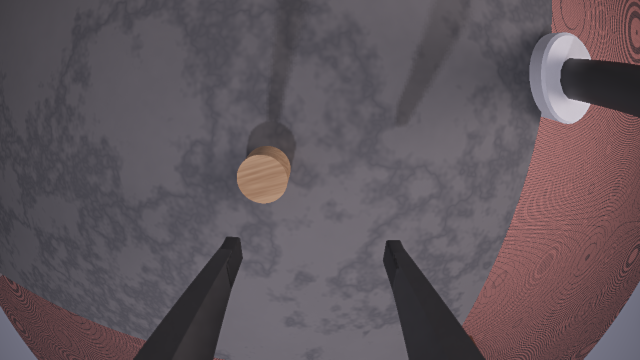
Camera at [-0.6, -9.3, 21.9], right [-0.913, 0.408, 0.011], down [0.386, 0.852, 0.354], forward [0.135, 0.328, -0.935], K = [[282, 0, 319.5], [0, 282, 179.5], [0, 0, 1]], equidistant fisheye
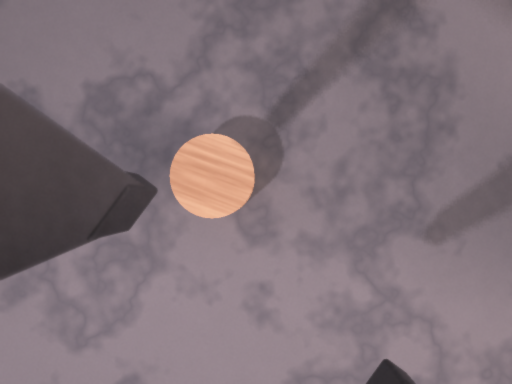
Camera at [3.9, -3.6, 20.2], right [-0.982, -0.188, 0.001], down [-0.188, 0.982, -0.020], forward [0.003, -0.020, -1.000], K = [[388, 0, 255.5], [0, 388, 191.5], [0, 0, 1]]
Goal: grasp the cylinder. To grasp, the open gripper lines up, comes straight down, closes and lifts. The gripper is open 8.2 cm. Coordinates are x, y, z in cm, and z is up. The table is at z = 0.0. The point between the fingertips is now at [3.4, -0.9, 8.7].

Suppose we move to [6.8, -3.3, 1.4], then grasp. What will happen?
It's held firmly, and lifts cleanly.

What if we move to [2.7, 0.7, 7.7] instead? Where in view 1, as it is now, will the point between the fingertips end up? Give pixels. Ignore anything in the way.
[334, 257]

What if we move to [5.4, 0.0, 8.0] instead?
[290, 265]

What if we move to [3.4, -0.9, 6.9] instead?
[313, 234]

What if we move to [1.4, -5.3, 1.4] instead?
[314, 138]

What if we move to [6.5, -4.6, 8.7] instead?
[232, 217]

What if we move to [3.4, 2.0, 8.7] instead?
[333, 285]

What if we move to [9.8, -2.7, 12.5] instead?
[183, 303]
